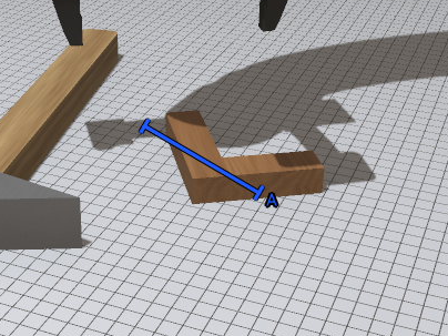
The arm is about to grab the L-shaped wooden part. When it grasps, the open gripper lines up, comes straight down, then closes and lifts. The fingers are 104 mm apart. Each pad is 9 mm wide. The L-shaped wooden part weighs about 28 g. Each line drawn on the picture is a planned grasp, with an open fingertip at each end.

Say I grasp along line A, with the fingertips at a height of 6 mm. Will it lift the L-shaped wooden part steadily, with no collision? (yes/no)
no
